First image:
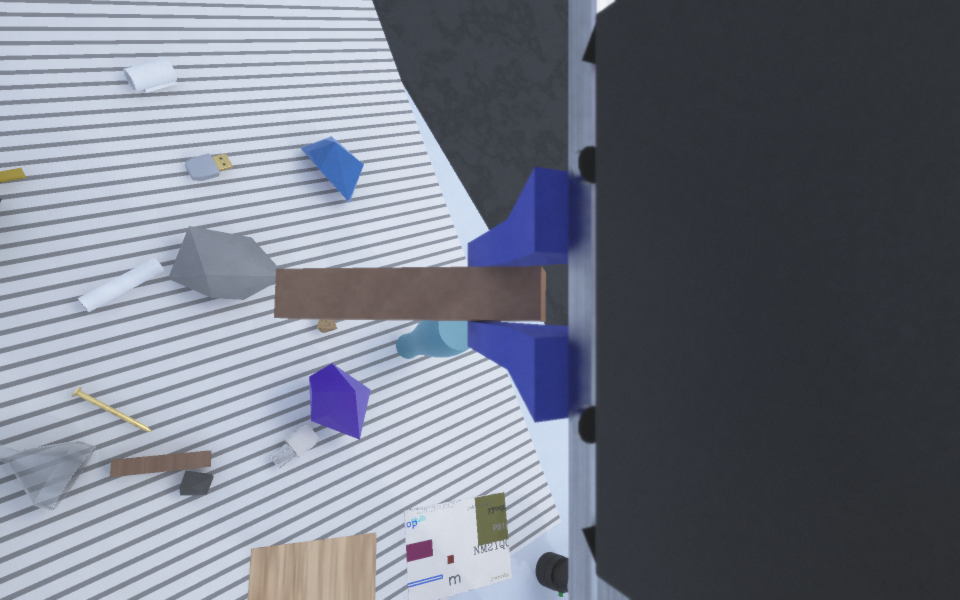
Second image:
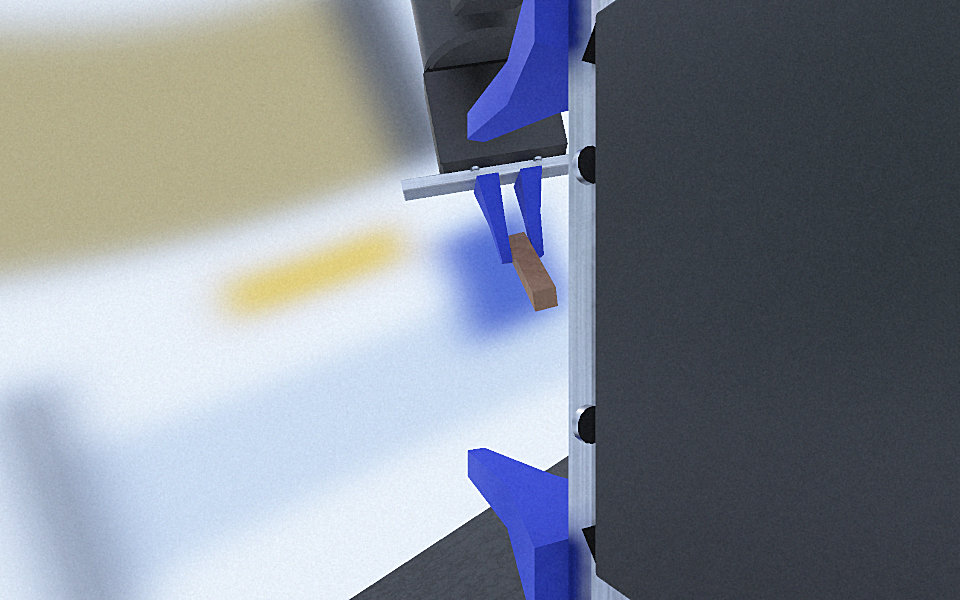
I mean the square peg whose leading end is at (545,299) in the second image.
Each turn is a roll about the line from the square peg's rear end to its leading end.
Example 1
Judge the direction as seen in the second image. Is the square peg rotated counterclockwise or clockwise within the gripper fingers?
counterclockwise
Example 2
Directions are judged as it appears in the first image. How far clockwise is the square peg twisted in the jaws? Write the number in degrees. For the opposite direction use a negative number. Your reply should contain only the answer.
4
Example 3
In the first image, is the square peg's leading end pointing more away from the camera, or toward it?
away
